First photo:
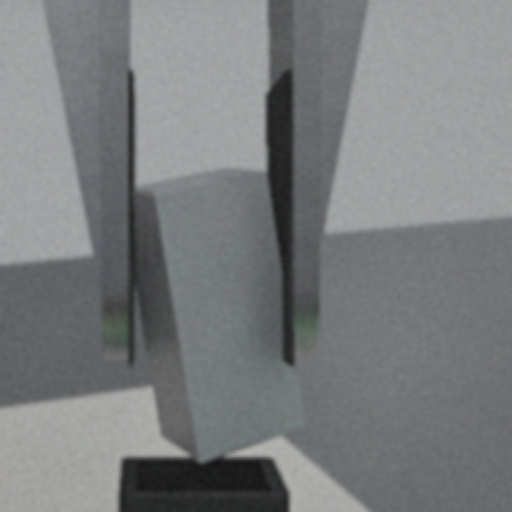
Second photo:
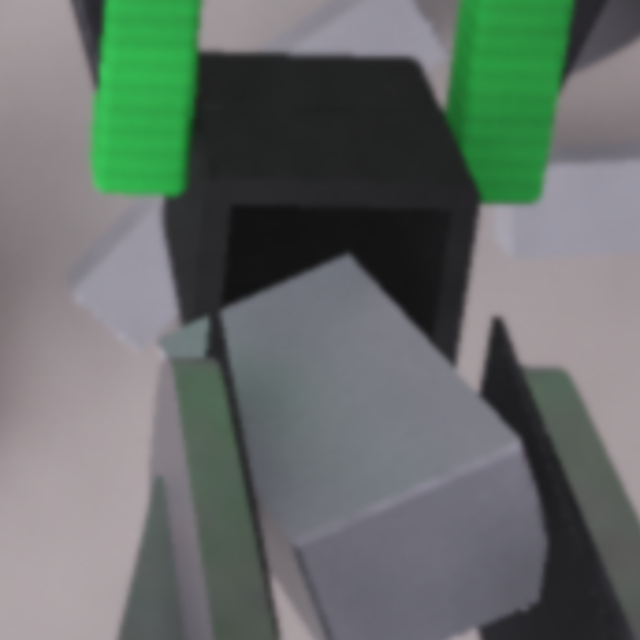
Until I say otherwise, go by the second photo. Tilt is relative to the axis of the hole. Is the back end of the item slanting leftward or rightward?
It slants rightward.
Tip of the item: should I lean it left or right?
Right.
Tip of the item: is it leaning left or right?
Left.
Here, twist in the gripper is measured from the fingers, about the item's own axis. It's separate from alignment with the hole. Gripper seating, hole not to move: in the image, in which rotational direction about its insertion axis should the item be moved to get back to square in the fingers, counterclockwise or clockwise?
Clockwise
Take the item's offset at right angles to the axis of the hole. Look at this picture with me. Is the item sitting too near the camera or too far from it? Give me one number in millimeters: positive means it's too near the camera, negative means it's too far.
-2.7 mm
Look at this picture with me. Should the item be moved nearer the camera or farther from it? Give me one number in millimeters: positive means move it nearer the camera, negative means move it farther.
+2.7 mm
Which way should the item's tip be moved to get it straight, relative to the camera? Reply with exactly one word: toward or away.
toward
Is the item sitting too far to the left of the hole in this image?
Yes
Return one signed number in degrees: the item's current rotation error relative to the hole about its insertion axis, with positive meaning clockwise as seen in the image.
-23
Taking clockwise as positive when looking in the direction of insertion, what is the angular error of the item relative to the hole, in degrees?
-23°
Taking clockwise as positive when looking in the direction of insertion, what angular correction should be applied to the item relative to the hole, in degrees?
23°
